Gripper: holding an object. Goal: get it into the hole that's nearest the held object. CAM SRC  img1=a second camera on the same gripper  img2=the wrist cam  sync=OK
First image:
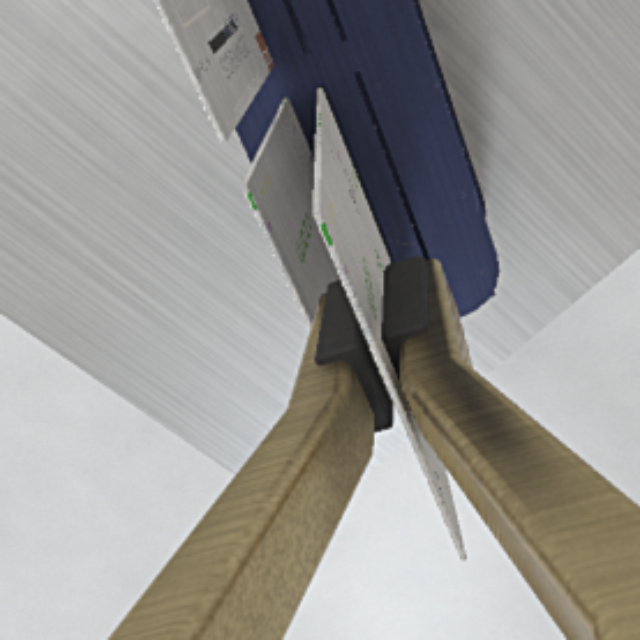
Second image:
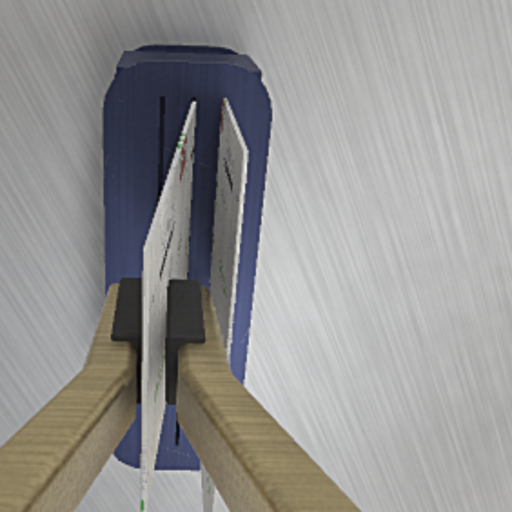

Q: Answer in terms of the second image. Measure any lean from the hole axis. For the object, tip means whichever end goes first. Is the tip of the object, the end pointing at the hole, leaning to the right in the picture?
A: Yes
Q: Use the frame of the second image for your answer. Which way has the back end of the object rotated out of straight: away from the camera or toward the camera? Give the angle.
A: Away from the camera, 2°
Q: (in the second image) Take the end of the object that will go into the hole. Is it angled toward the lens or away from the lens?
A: Toward the lens
